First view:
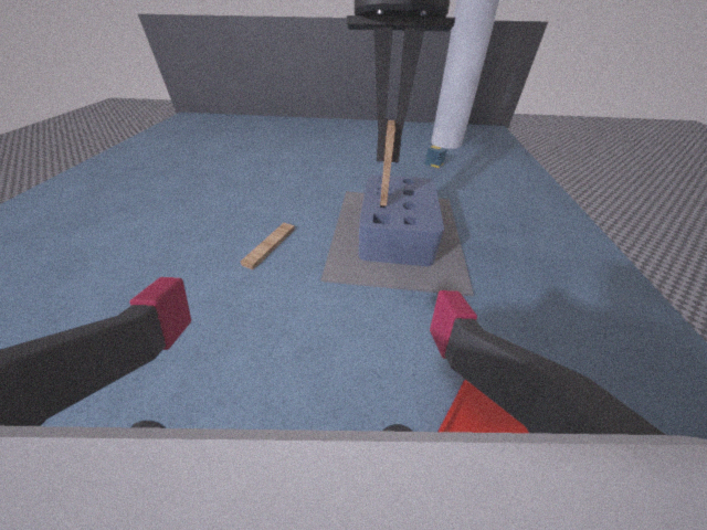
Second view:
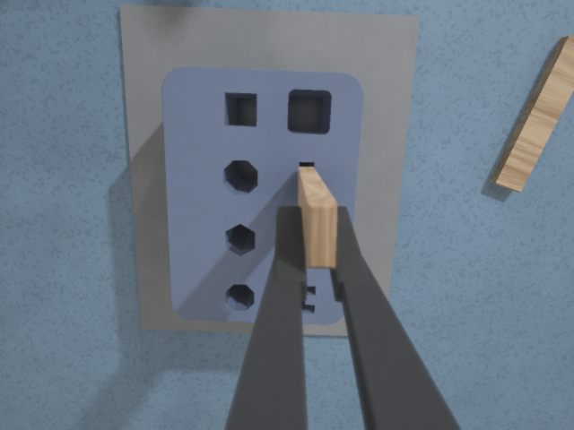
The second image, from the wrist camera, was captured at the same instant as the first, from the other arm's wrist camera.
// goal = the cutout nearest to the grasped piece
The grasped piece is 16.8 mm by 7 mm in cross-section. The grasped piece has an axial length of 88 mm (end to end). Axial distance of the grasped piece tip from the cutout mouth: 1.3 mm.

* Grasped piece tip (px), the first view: [383, 202]
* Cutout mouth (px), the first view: [383, 204]
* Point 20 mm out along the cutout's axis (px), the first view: [384, 188]
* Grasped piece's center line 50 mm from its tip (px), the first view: [387, 161]
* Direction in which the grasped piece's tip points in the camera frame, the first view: [-0.01, 0.71, 0.70]
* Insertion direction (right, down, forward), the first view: [-0.01, 0.72, 0.69]
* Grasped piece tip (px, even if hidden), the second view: [305, 184]
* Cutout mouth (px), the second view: [306, 180]
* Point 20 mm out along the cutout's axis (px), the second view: [308, 187]
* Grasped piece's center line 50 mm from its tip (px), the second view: [312, 206]
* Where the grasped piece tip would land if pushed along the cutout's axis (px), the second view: [305, 184]
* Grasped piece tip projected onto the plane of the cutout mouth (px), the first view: [383, 203]
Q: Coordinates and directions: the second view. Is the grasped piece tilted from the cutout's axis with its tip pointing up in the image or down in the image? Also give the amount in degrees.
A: Down, 1 degree
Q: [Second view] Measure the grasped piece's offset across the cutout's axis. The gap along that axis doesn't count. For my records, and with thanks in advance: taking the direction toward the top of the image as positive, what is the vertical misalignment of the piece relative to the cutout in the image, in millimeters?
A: -2 mm
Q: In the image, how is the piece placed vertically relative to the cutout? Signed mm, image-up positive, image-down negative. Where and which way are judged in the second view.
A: -2 mm
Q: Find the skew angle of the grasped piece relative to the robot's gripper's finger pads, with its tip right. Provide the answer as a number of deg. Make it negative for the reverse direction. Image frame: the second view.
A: 0
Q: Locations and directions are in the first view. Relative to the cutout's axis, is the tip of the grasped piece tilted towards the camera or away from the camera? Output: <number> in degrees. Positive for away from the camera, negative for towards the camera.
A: 1
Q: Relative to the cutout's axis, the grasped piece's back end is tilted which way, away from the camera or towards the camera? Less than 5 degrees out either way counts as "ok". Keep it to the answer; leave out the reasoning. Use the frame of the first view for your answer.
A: ok
